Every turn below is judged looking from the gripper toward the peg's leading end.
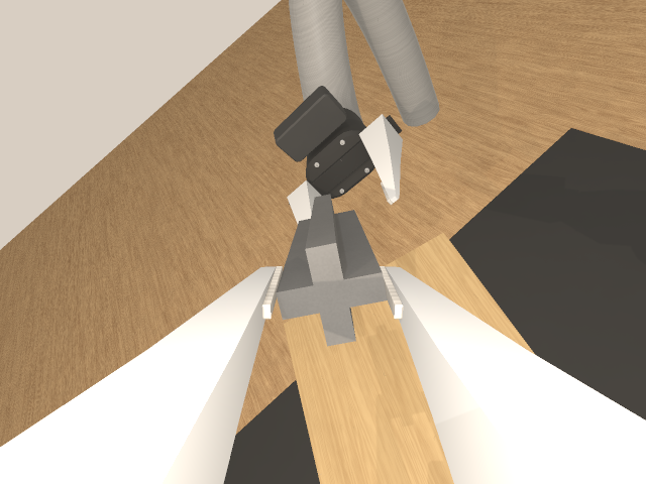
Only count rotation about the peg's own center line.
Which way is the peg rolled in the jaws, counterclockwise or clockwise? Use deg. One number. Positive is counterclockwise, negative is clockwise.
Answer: +12
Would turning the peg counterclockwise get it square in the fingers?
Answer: No
